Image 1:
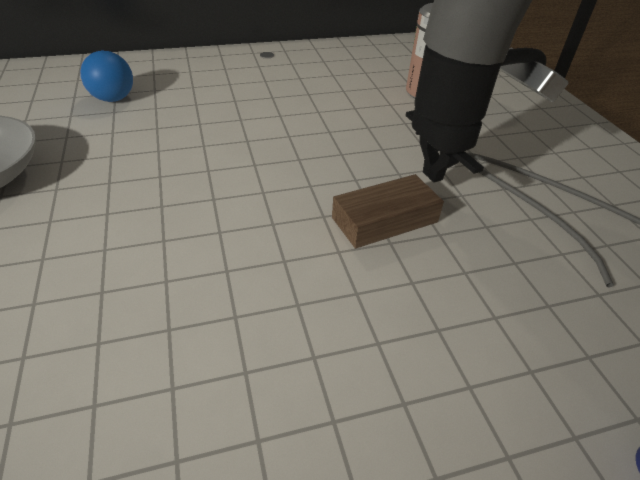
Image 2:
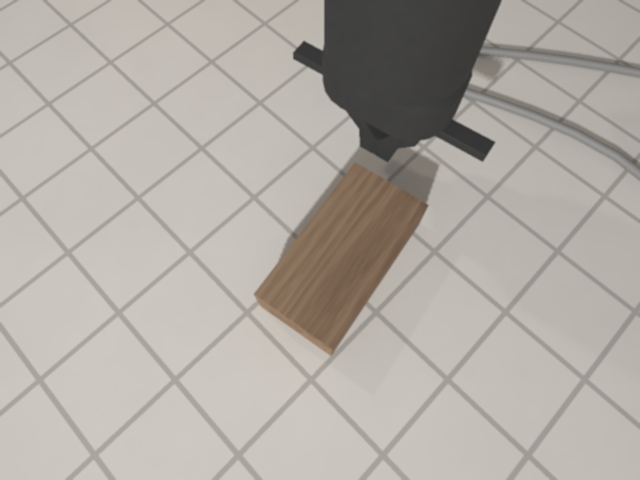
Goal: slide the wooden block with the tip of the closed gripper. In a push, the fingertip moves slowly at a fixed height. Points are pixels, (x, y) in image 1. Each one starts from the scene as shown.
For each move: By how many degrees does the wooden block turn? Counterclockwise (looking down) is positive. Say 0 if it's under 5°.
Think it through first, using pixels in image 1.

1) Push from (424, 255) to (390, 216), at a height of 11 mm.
Center of mass: (386, 209)
The line of the push goes through the center of mass.
That leaves almost no lever to turn it.
Answer: 0

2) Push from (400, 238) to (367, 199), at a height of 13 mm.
Center of mass: (386, 209)
Looking along the push, its line passes 10 mm left of the center of mass.
Pushing on the left turns it clockwise.
Answer: -38
